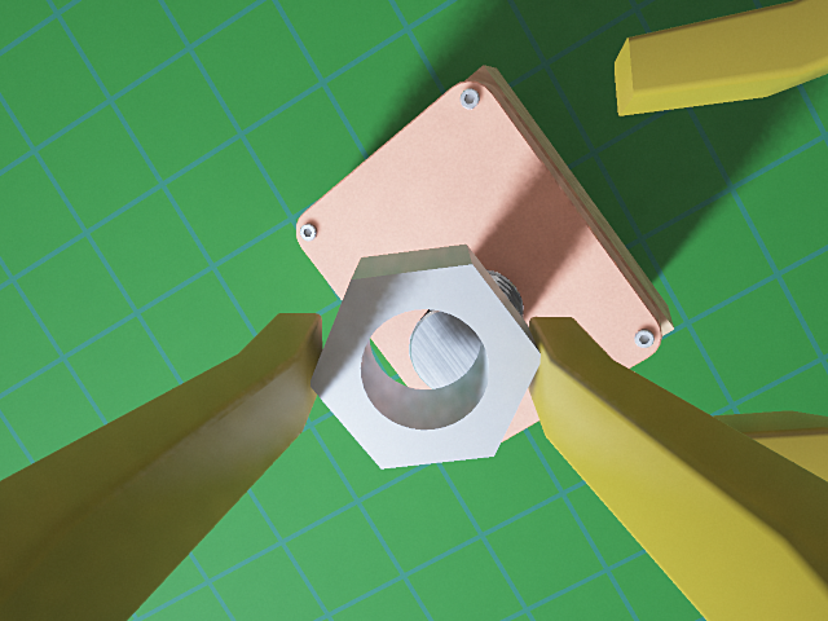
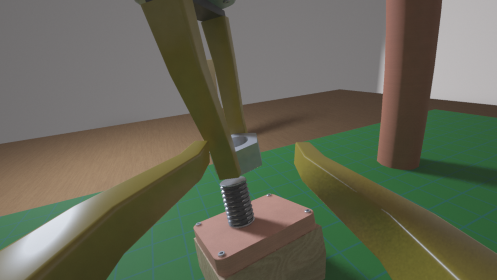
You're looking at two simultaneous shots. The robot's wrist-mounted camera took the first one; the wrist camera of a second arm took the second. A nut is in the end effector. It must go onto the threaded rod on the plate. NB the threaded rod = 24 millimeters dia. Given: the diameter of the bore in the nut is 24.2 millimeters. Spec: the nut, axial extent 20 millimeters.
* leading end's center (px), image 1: (425, 337)
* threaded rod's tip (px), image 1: (455, 353)
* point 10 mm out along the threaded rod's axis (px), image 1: (446, 369)
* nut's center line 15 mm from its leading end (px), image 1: (425, 361)
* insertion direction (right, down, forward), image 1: [0.26, -0.28, 0.92]
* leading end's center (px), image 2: (239, 163)
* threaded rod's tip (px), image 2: (232, 180)
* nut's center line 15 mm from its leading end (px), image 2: (235, 148)
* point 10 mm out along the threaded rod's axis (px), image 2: (230, 169)
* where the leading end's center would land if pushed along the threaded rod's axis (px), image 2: (242, 177)
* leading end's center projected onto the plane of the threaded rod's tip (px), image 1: (438, 320)
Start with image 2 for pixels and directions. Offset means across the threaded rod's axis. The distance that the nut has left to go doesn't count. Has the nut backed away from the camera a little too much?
Yes
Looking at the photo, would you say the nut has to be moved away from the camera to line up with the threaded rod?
No
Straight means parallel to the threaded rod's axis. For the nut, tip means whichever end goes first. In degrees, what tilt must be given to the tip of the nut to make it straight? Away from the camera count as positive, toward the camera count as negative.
-14°
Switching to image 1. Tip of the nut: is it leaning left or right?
Left.
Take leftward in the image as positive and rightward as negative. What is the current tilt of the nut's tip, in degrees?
14°
